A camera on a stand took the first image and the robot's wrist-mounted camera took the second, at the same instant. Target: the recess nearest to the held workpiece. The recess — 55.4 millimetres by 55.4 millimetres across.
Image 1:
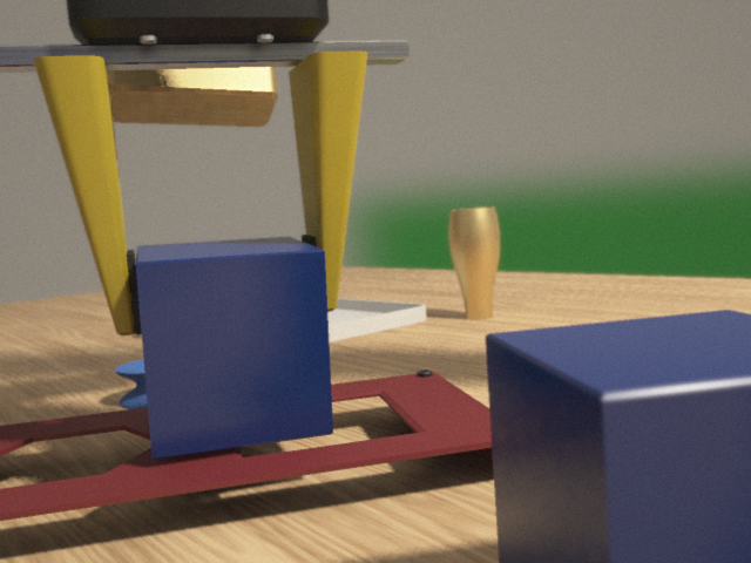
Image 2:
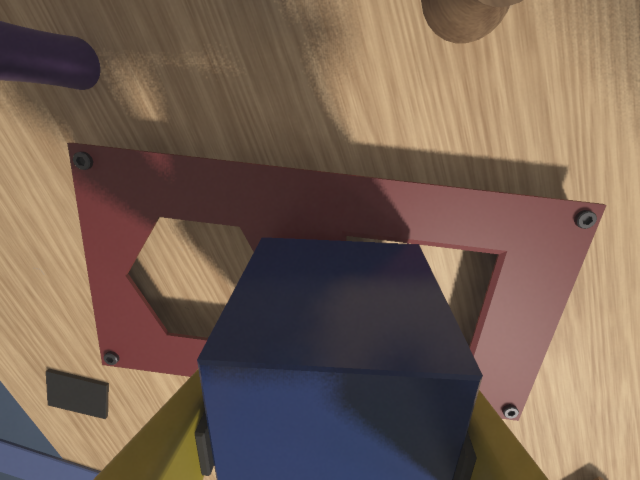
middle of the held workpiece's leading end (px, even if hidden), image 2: [336, 304]
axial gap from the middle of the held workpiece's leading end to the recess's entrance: 3.5 mm
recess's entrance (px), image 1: [319, 419]
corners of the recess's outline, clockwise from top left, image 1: [234, 410], [379, 391], [418, 430], [242, 455]

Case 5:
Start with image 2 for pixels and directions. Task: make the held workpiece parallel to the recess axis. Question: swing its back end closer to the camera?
yes

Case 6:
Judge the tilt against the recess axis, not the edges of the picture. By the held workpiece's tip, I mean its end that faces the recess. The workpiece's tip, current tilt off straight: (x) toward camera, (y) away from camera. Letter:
x

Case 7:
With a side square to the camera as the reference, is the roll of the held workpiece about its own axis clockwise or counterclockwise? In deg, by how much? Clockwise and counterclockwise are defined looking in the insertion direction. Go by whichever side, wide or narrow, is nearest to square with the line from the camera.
clockwise, 1°
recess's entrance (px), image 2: [408, 311]

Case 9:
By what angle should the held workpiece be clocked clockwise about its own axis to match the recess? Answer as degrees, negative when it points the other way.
4

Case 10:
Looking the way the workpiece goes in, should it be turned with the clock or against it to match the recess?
With it
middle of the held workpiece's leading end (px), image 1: [235, 419]
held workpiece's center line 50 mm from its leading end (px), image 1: [225, 273]
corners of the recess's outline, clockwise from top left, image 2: [346, 236], [500, 255], [462, 376], [330, 358]
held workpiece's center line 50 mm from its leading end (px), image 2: [333, 427]

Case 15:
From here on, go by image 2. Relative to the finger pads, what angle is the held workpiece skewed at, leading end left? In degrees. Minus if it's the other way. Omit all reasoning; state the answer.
1

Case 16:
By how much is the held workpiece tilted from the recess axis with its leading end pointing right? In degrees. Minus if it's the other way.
-1
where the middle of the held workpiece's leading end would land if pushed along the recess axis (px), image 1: [236, 430]

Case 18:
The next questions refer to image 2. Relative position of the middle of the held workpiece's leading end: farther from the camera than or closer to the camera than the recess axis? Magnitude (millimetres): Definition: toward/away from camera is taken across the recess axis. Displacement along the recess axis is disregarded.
closer, 8.1 mm
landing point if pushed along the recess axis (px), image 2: [336, 299]

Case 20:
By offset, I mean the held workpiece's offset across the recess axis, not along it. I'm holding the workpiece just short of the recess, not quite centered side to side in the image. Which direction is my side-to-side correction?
Rightward.

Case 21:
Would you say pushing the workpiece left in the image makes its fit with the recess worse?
Yes

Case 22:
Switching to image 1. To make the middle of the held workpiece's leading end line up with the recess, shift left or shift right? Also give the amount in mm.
right, 28.2 mm

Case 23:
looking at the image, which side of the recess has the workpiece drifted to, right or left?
left

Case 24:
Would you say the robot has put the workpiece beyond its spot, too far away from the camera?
No

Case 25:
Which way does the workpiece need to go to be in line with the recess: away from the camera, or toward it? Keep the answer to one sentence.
It needs to go away from the camera.
